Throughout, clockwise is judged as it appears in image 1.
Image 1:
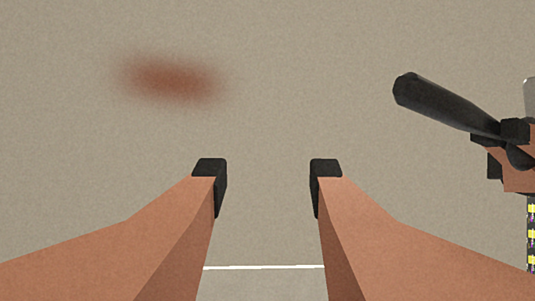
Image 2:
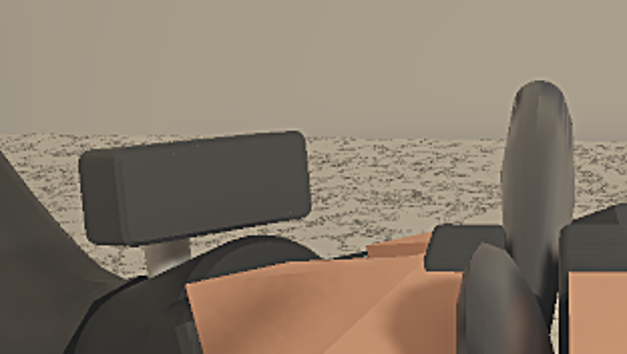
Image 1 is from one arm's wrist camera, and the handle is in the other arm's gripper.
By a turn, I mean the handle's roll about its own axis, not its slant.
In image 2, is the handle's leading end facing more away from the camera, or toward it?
Away

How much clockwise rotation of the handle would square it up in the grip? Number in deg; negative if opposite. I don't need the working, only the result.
-17

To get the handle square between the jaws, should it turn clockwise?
No

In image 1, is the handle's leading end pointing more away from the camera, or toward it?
Toward
